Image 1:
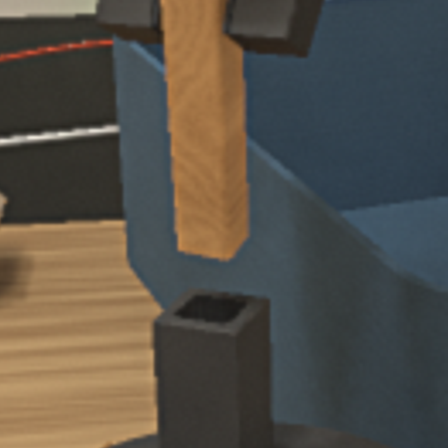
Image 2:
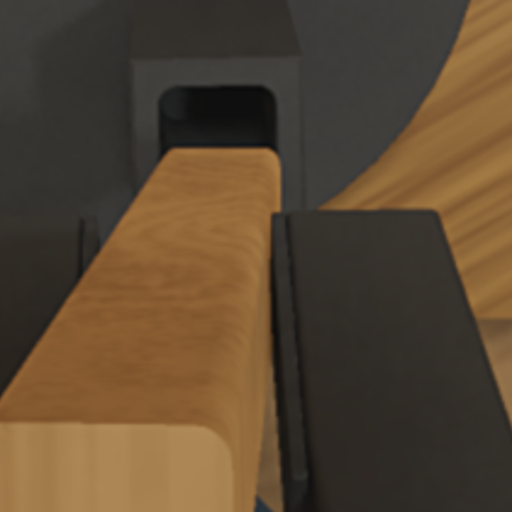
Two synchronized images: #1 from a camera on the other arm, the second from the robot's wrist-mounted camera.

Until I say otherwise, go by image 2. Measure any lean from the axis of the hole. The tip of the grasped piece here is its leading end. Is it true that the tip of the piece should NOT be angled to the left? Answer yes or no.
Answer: no
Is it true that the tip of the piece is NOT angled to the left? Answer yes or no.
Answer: yes
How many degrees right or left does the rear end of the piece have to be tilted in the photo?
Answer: 4° right.
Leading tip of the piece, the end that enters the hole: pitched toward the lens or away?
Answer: Away
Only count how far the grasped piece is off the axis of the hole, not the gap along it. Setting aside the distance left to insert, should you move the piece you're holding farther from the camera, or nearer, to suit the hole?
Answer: Nearer
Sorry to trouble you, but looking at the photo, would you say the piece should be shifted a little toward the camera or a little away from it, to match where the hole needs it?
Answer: toward
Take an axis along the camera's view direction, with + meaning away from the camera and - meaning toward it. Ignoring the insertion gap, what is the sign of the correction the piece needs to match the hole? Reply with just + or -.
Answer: -
